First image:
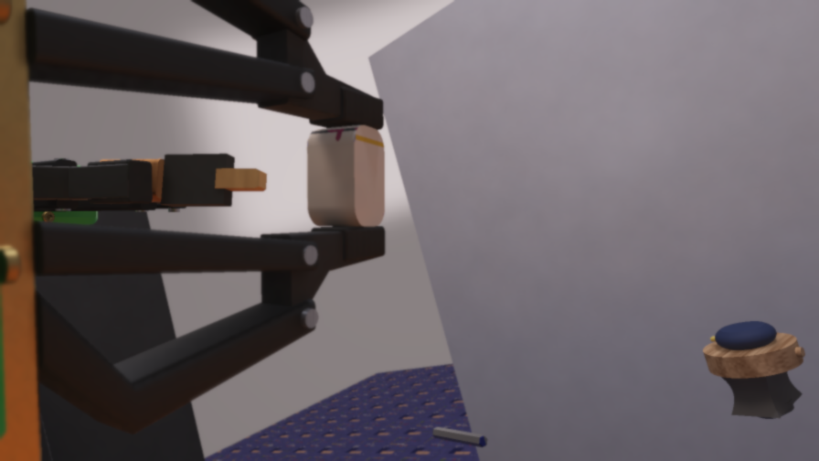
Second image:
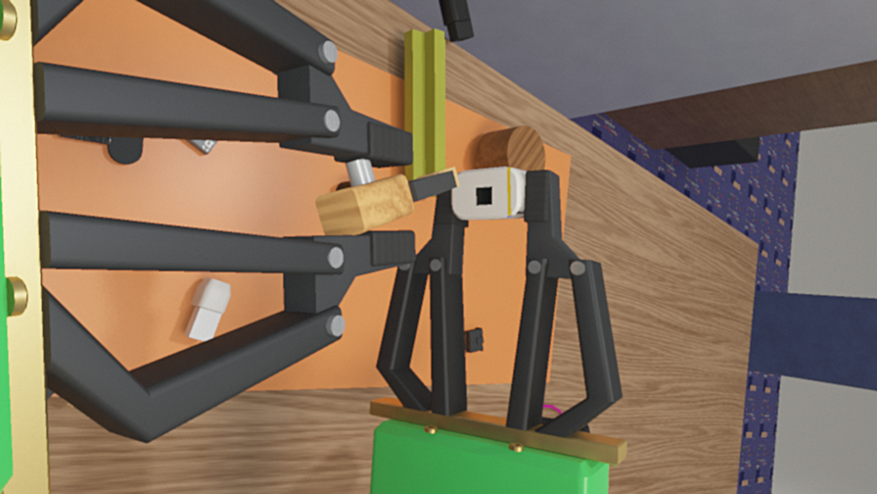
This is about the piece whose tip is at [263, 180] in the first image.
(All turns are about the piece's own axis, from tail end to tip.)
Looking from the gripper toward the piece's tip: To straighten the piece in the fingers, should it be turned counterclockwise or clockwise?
Clockwise
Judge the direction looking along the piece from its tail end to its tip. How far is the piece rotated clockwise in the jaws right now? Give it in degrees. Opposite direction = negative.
-8
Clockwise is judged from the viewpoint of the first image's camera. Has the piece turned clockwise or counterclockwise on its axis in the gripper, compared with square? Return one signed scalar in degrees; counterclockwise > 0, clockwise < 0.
-8
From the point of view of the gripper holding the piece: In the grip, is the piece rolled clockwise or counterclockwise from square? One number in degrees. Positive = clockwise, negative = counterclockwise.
-8
